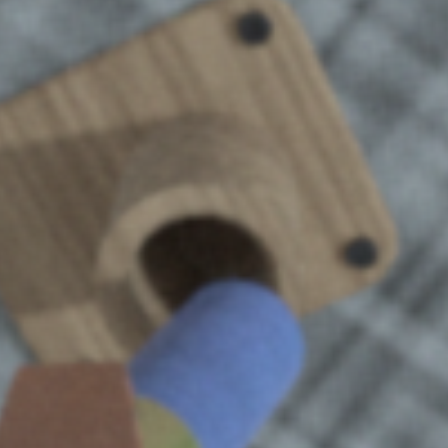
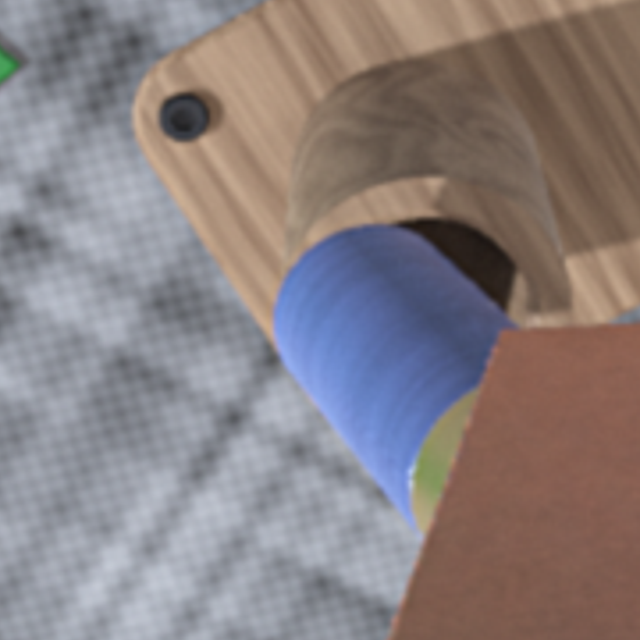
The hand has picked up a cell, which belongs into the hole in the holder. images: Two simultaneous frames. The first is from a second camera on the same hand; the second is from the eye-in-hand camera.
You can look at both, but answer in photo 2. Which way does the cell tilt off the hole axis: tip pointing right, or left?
left
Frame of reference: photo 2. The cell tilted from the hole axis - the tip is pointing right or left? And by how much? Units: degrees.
left, 18°
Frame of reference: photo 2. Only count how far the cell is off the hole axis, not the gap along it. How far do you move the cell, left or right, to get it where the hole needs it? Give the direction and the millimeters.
5.0 mm right
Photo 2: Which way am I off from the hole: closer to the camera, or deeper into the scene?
Closer to the camera.
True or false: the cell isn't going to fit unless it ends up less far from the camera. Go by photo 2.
False
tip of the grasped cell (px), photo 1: [241, 341]
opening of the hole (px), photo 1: [199, 285]
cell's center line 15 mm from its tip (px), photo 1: [194, 396]
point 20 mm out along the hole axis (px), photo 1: [192, 356]
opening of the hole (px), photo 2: [427, 315]
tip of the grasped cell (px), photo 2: [363, 310]
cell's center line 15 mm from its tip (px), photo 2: [431, 384]
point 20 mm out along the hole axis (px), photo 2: [436, 424]
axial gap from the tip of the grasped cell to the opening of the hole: 7.0 mm
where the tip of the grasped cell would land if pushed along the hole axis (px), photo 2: [363, 276]
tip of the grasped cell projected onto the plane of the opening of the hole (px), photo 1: [242, 317]
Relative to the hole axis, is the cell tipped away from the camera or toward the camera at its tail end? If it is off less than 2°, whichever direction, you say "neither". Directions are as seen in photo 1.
neither
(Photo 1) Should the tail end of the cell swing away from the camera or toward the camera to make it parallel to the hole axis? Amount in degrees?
toward, 1°
